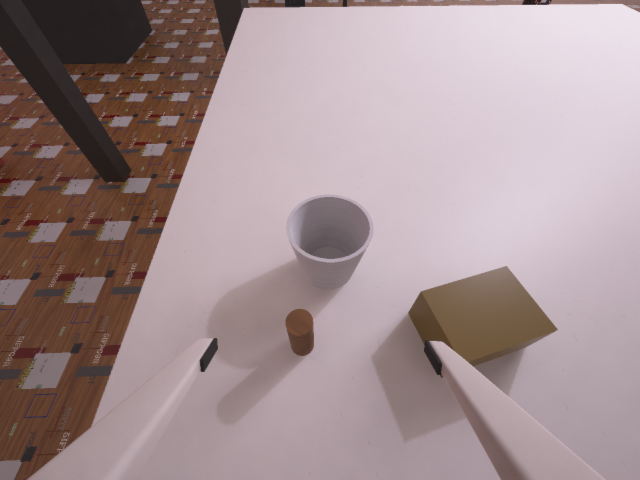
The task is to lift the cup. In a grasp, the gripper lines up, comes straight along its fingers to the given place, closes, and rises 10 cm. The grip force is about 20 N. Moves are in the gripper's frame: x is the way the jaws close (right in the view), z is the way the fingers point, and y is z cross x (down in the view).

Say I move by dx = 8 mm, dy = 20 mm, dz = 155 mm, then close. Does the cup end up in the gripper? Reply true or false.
false
